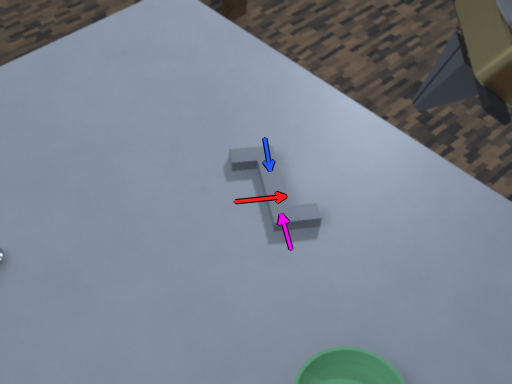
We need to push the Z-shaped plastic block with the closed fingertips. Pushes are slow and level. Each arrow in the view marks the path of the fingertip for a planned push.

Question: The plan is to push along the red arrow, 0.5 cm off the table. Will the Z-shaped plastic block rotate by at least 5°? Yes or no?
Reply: Yes

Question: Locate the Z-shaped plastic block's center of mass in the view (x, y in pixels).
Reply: (273, 186)
